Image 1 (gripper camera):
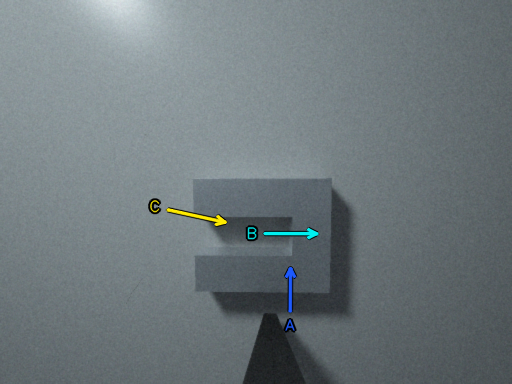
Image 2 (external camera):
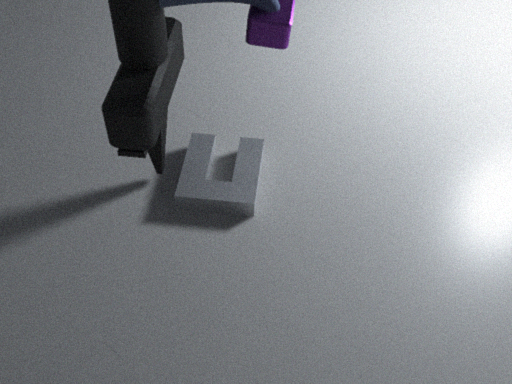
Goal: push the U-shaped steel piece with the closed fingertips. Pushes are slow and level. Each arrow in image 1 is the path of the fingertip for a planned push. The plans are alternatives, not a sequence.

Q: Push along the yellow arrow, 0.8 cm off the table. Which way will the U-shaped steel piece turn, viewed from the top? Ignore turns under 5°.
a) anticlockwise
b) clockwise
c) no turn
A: c

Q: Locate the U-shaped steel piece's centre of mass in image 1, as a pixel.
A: (267, 232)

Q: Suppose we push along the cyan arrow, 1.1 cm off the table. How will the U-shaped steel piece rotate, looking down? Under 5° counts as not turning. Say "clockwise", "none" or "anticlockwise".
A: none
